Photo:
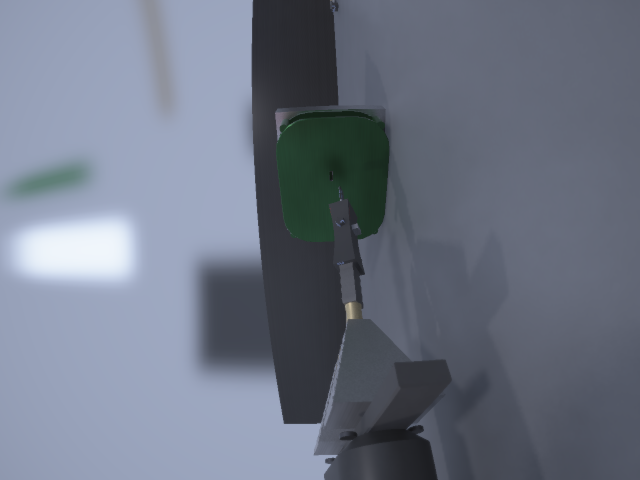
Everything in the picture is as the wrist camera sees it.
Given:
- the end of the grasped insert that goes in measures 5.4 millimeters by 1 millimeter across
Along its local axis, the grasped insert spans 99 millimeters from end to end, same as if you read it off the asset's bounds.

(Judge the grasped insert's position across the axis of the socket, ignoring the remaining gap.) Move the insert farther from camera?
No

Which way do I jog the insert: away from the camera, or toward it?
toward

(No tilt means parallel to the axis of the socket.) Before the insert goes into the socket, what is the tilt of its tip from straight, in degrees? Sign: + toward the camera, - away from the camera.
+18°

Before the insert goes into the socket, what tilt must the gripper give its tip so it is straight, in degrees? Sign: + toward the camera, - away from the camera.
-18°

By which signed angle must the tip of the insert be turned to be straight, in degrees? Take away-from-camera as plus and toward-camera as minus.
+18°

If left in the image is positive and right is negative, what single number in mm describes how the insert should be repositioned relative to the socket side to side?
+4.3 mm

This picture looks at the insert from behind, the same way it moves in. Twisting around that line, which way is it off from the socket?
Counterclockwise.

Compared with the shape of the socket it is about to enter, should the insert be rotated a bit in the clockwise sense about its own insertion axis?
Yes

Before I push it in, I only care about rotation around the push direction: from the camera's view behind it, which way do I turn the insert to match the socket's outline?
Clockwise

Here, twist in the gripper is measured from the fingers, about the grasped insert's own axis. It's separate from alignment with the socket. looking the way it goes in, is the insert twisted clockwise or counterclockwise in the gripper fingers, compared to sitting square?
counterclockwise

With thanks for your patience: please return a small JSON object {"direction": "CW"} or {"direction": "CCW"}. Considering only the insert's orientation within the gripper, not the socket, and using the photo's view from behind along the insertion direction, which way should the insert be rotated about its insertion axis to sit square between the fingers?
{"direction": "CW"}
